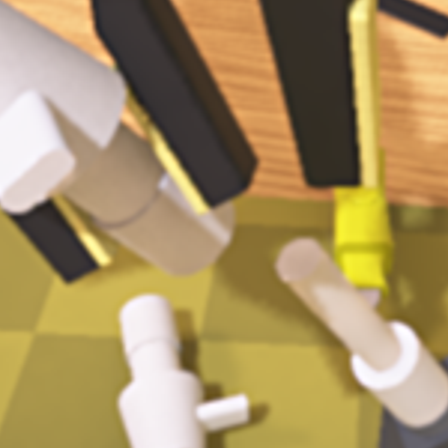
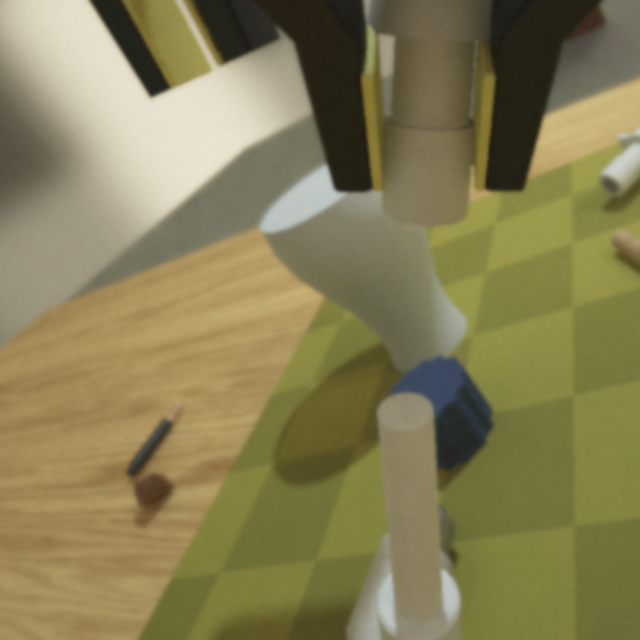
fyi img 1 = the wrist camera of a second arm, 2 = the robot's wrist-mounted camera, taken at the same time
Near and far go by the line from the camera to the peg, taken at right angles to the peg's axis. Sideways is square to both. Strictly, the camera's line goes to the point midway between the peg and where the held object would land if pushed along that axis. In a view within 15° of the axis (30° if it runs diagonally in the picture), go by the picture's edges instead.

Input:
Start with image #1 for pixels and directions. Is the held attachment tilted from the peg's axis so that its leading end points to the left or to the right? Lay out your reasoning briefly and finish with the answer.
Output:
Leading end at (197, 234)
30 mm back along its center line: (54, 128)
If it were straight, that would be at (74, 115)
The difference has a component of 23.5 px to the left
At about 7.9 px/mm, that's 23.5 / 7.9 = 3.0 mm
Its back end leans asin(3.0 / 30) = 6° that way, so its leading end points to the right
Answer: right

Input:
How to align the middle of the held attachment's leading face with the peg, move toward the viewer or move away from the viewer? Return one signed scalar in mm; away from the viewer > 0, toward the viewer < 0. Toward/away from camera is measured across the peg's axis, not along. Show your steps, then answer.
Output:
Image #1: leading end at (197, 234), peg at (298, 259)
Image #2: leading end at (424, 210), peg at (405, 411)
Let g be the gap along the axis, d the offset away from image #1's camera, and s the offset to the right in image #1
s ≈ -9.2 mm
In image #1 it looks 13.4 mm out along the axis: 0.67 g + 0.75 d + 0.03 s = 13.4
In image #2 it looks 30.9 mm out along the axis: 0.77 g - 0.6 d - 0.22 s = 30.9
Solving: g = 30.5 mm, d = -9.0 mm
Answer: 9.0
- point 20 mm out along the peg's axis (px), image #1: (246, 201)
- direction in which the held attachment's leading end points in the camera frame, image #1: [0.47, 0.53, 0.71]
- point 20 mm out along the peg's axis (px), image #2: (397, 304)
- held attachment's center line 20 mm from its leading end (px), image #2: (431, 92)
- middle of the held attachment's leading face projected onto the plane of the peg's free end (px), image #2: (432, 365)
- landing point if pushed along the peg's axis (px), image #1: (287, 322)

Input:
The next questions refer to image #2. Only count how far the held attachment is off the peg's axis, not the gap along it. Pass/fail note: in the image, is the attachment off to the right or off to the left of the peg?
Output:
Off to the right

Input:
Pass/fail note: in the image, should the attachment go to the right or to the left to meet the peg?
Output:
To the left
